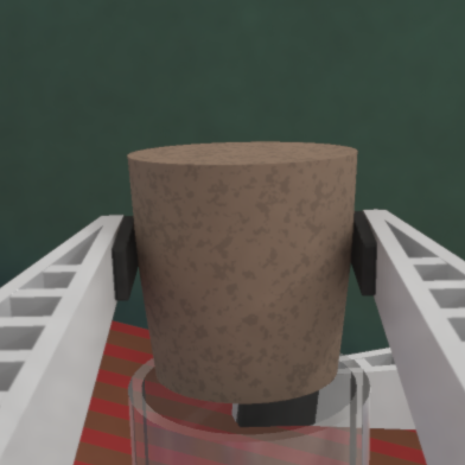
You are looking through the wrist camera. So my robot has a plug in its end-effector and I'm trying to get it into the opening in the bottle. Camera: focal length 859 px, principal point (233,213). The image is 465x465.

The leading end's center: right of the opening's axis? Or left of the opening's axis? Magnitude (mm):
0.3 mm left
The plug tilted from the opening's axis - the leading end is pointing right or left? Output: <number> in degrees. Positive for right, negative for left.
0
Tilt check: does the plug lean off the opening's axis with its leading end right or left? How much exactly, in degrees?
0°
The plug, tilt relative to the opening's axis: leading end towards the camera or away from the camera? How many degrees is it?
4° towards
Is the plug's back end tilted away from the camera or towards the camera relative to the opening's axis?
Away
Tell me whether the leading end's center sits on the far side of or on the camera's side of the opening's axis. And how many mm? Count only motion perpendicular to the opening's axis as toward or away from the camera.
2.0 mm to the far side
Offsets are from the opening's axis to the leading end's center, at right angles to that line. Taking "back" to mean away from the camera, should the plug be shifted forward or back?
forward
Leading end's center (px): (246,368)
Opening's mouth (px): (248,381)
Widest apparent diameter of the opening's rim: 215 px
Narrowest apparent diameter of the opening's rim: 94 px
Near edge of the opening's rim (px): (250,434)
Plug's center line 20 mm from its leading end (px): (244,247)
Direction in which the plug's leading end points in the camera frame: [0.02, 0.99, 0.17]
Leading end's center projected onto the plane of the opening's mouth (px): (246,376)
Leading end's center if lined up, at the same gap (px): (248,374)
